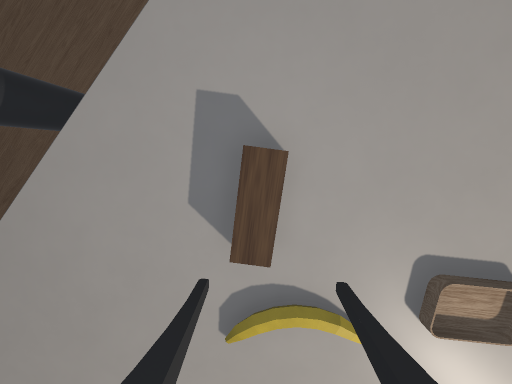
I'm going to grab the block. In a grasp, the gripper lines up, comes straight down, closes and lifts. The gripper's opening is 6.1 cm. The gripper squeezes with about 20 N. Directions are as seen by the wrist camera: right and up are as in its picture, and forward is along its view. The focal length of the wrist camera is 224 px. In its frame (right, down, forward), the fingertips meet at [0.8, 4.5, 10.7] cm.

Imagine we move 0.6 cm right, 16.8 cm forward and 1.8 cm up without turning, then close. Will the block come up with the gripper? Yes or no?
No

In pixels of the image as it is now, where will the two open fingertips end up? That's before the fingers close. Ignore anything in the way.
[242, 212] and [292, 213]

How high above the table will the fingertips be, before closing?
0.9 cm

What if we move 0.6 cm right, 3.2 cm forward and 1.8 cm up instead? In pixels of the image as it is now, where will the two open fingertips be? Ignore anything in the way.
[229, 233] and [326, 235]

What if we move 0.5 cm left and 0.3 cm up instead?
[197, 276] and [324, 279]

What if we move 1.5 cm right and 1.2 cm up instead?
[239, 257] and [367, 260]

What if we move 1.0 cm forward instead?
[212, 275] and [329, 278]
